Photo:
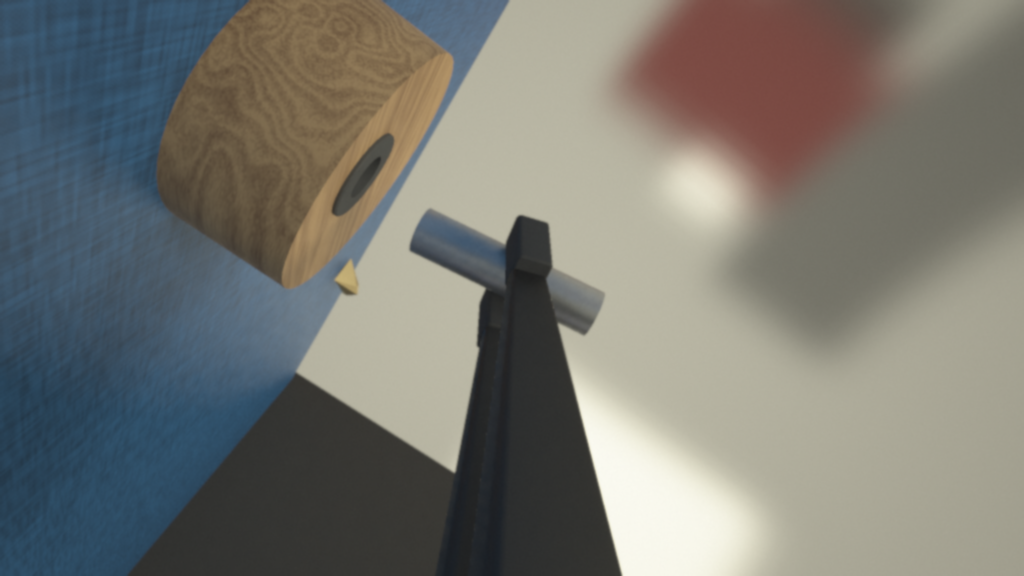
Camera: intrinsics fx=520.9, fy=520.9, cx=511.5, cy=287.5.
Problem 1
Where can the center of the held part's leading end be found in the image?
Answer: x=420, y=230

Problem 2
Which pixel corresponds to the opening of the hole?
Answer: x=366, y=177

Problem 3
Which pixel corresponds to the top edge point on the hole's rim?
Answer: x=380, y=156

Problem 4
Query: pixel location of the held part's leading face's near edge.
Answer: x=415, y=227

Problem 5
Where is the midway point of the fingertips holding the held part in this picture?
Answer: x=512, y=266

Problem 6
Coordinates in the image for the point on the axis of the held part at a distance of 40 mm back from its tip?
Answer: x=563, y=299

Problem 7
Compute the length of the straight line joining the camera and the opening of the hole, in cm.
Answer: 14.1 cm

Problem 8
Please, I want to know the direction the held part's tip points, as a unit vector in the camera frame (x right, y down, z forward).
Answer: [-0.90, -0.44, 0.01]

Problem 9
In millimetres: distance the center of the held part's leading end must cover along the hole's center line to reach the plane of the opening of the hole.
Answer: 18.9 mm

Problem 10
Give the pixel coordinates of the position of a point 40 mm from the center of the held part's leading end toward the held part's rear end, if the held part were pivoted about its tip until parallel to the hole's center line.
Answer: x=546, y=319

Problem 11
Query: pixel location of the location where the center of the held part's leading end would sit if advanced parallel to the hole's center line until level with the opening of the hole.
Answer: x=357, y=184

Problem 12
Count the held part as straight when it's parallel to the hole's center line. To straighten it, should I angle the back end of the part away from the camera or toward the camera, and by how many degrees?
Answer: Away from the camera, 9 degrees

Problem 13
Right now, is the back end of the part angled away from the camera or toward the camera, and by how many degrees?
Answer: Toward the camera, 9 degrees

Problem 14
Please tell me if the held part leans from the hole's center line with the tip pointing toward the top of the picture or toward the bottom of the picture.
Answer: Down
